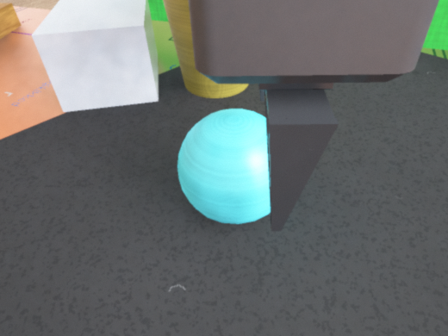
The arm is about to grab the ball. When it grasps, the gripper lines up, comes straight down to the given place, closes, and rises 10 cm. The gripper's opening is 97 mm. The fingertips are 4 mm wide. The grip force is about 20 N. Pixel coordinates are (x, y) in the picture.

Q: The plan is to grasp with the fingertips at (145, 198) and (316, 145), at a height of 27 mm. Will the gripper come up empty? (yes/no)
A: no
